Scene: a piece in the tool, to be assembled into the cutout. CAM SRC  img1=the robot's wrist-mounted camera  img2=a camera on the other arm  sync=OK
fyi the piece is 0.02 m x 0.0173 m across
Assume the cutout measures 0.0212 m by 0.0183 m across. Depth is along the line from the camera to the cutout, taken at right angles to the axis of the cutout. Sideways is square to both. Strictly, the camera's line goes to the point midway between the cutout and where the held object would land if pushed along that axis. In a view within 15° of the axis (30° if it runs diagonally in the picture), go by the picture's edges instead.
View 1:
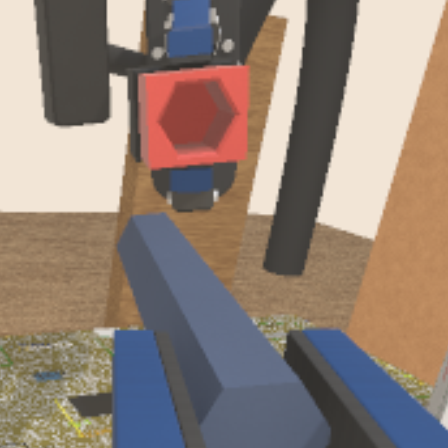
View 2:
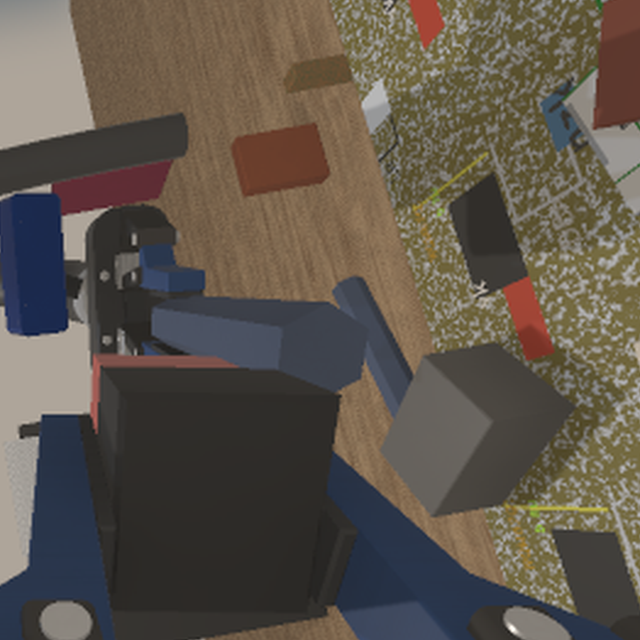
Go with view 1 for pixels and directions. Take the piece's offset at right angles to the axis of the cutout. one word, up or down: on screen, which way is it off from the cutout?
down
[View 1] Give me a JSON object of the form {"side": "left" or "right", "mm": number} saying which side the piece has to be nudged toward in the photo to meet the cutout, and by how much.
{"side": "right", "mm": 11.3}
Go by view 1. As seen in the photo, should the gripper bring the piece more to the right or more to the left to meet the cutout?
It should bring it more to the right.
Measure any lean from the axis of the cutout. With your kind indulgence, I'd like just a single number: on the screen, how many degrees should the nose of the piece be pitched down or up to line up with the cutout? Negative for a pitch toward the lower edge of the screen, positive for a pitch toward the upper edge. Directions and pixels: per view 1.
+2°
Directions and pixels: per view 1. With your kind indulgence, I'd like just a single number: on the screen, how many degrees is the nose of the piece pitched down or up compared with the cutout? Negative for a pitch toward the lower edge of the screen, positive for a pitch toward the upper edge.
-2°
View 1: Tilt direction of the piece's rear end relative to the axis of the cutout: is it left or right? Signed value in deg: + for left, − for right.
-1
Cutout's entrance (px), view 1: (197, 119)
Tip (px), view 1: (149, 242)
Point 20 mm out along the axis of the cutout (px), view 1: (213, 126)
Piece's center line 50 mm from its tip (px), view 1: (181, 300)
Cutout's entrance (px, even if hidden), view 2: (149, 422)
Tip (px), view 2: (322, 353)
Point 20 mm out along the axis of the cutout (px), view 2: (132, 400)
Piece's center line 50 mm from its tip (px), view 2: (227, 332)
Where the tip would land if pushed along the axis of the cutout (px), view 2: (323, 353)
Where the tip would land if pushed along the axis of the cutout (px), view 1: (149, 242)
